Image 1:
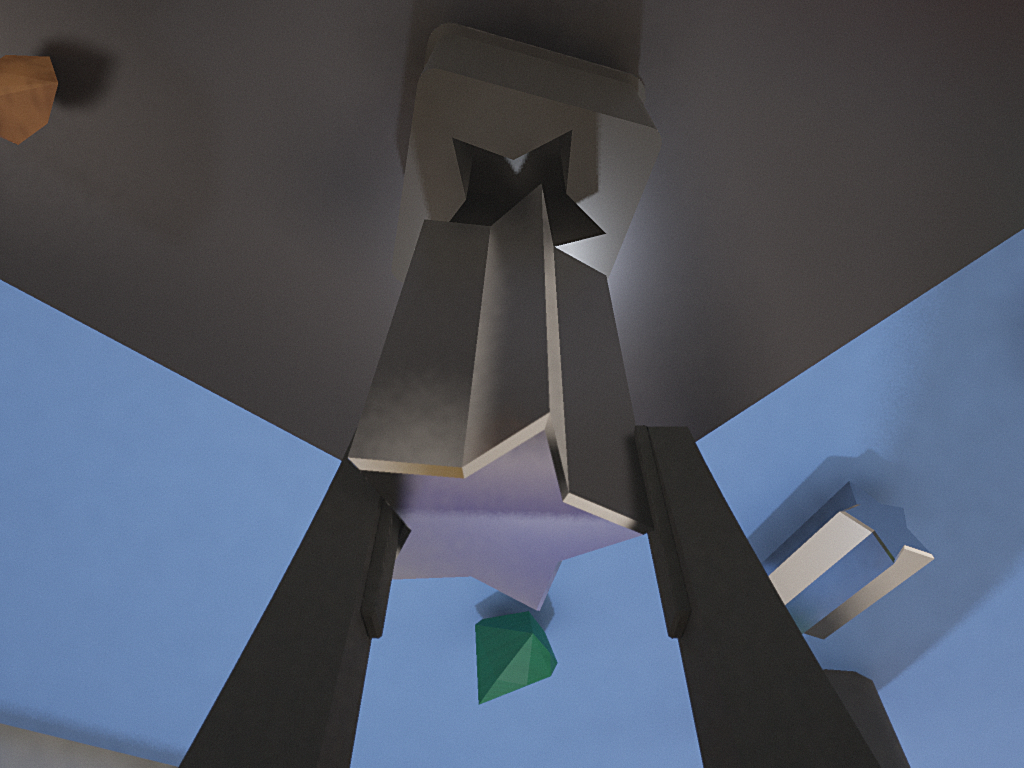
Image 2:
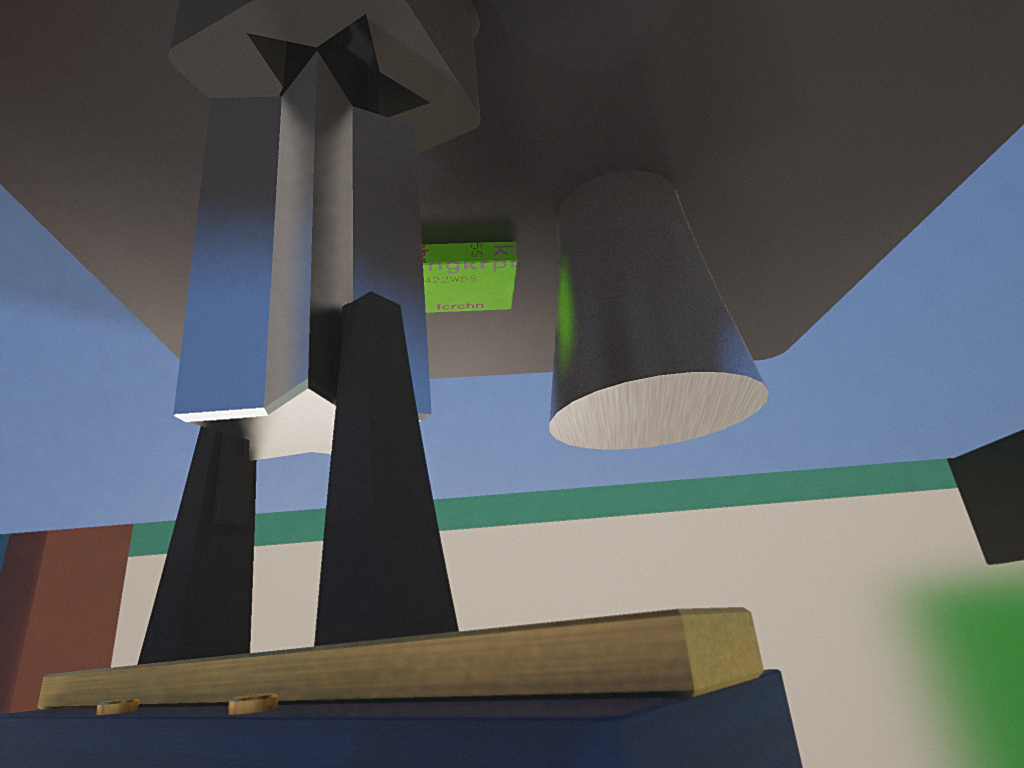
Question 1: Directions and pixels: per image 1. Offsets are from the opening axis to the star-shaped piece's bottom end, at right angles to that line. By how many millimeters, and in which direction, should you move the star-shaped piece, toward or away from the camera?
5.3 mm toward the camera
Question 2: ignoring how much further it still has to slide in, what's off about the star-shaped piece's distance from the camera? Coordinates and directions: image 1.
it's too far
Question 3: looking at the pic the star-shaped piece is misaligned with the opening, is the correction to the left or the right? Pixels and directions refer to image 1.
to the right
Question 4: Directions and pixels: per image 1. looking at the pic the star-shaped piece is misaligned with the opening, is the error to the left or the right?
to the left
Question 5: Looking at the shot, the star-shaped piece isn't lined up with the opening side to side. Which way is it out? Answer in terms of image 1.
Left
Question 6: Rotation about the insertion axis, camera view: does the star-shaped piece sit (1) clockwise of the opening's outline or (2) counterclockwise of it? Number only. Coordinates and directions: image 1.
2
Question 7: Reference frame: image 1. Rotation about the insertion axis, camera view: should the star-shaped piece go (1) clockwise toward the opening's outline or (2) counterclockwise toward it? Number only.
1
